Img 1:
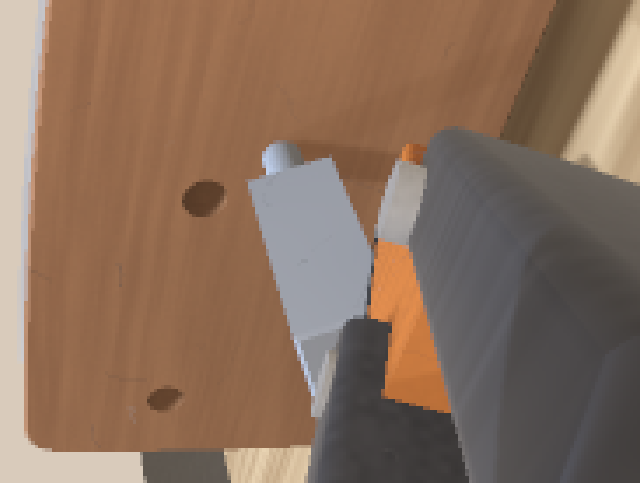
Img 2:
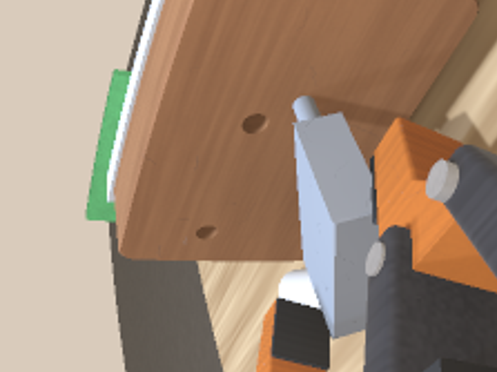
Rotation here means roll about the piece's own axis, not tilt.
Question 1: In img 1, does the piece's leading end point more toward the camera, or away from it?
away
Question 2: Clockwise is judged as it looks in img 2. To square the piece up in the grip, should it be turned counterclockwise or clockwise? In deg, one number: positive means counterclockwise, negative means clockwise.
-26
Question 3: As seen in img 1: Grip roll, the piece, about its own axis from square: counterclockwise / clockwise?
counterclockwise
